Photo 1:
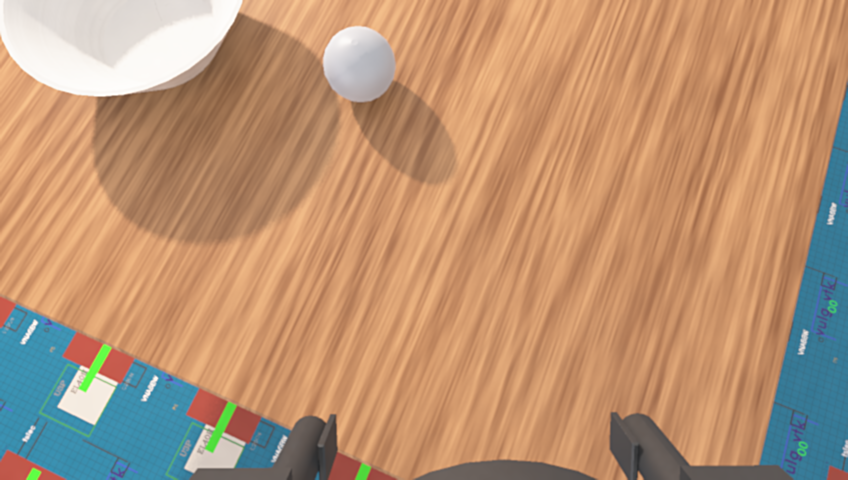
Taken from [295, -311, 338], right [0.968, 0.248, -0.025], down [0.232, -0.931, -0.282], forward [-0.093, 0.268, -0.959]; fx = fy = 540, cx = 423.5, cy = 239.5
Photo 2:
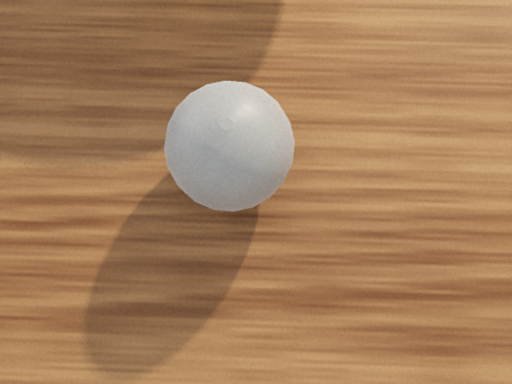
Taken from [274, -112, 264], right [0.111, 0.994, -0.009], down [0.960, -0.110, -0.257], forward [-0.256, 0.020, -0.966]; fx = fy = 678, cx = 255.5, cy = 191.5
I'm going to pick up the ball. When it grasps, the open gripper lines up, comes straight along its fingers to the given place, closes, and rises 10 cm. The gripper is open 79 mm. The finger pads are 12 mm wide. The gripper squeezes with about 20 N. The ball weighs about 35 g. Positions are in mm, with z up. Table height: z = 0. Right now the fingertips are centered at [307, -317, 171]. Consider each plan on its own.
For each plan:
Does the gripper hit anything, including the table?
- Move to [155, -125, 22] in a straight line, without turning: Yes.
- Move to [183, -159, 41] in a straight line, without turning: No.
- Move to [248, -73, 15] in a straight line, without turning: Yes.
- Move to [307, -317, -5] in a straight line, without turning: Yes.
